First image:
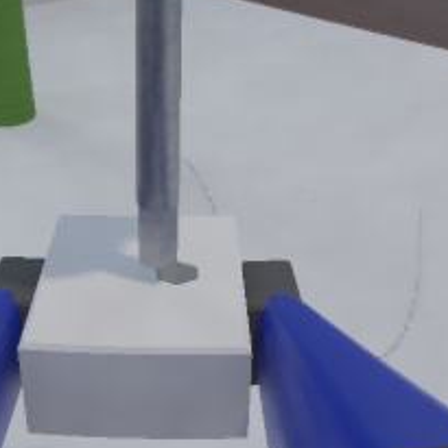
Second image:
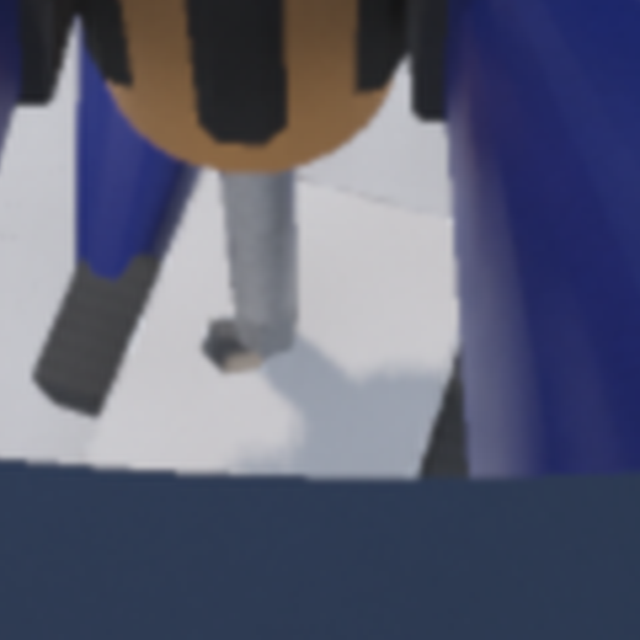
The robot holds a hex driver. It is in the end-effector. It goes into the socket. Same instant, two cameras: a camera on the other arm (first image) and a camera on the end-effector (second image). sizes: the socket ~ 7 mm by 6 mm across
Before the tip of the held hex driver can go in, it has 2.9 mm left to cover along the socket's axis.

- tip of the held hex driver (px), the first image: [157, 259]
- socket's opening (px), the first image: [176, 272]
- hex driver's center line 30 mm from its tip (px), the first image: [158, 69]
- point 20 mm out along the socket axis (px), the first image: [176, 151]
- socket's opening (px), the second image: [236, 343]
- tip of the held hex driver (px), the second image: [267, 332]
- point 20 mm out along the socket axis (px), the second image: [228, 278]
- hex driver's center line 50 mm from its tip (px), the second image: [254, 108]
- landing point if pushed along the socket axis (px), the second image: [268, 340]
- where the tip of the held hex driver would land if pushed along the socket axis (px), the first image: [157, 276]
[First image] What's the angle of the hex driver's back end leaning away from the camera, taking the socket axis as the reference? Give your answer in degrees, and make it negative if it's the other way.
-3
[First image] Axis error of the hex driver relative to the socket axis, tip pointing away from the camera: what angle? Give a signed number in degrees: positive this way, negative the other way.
+3
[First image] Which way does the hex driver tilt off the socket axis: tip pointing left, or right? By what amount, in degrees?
left, 1°
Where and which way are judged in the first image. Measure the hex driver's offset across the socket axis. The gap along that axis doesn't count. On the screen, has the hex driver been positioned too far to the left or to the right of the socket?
It has been positioned too far to the left.
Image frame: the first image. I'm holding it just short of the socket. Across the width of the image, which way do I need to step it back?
To the right.
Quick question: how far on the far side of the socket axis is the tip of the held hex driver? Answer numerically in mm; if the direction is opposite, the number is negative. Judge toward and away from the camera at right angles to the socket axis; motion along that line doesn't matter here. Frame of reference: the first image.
-1
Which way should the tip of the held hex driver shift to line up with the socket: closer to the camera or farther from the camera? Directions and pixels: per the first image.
farther
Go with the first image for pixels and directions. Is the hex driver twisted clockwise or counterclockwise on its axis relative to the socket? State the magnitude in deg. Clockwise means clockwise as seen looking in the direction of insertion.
counterclockwise, 9°
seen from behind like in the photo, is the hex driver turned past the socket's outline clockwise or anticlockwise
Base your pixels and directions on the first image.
anticlockwise
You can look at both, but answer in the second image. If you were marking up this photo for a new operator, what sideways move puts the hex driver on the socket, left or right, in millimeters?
Left, 3 mm
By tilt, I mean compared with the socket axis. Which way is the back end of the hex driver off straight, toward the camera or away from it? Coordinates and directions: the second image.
Away from the camera, by 3°.
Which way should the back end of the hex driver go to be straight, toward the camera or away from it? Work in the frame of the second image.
Toward the camera, by 3°.
